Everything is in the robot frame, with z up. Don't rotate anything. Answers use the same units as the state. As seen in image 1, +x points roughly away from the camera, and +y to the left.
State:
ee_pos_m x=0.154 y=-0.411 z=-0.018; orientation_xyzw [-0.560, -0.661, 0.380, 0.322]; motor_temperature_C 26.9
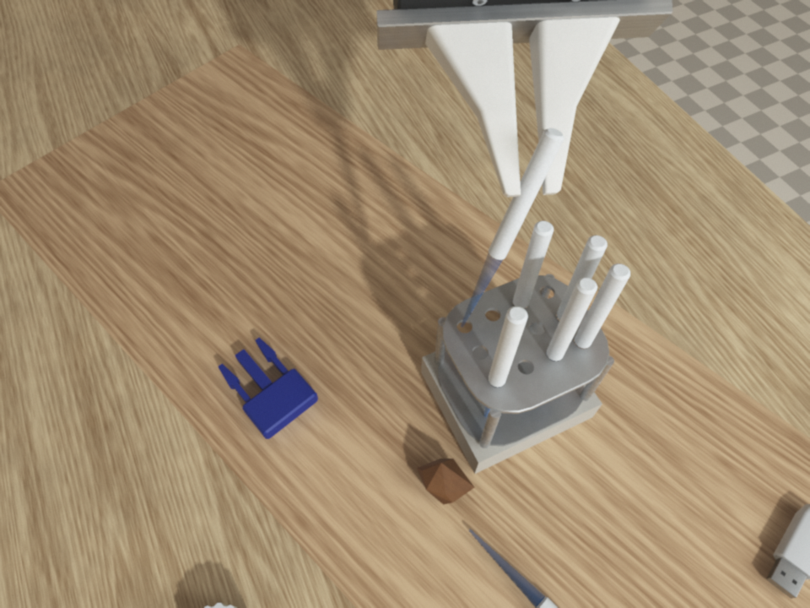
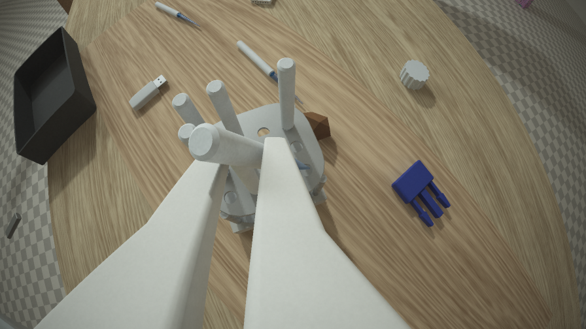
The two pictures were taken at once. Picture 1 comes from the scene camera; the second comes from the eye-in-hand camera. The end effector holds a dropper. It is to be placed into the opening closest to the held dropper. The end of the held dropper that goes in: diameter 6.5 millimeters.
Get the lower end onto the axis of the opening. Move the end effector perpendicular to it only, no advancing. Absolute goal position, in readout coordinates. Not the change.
x=0.155 y=-0.412 z=-0.018
